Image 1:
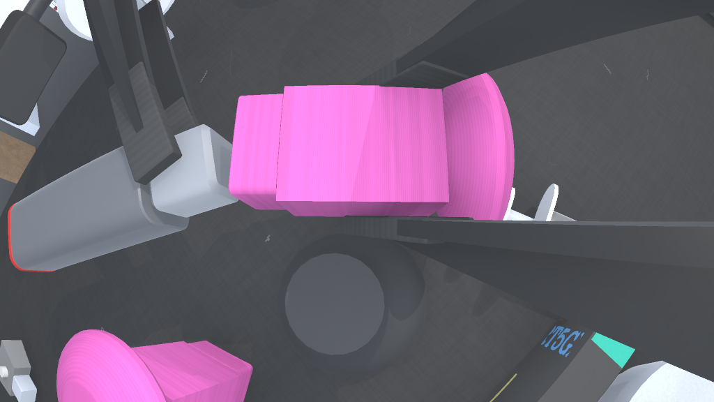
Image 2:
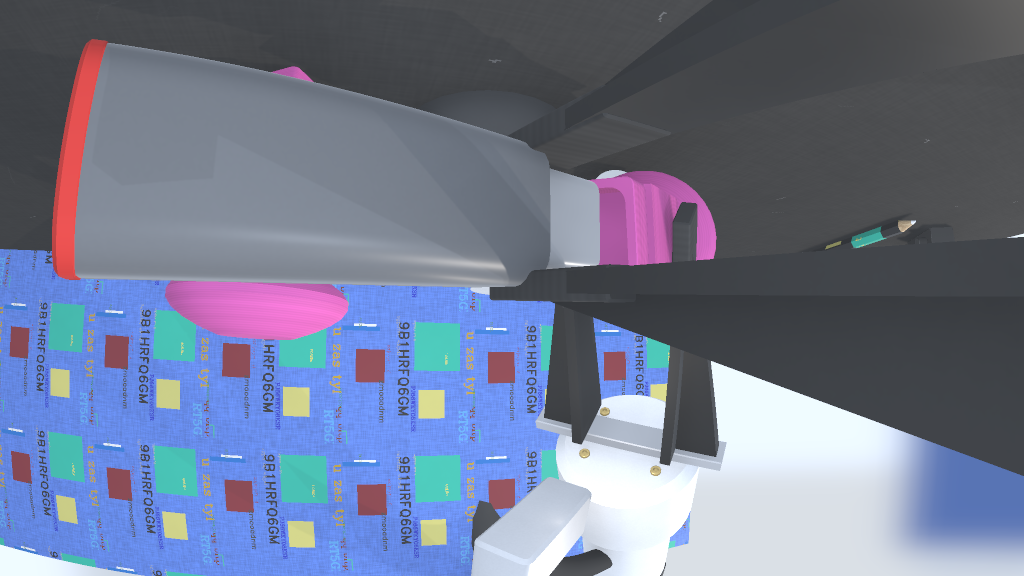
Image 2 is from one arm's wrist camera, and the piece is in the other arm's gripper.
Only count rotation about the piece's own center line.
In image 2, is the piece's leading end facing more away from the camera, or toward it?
toward
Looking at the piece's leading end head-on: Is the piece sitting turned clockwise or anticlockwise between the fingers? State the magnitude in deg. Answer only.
anticlockwise, 9°
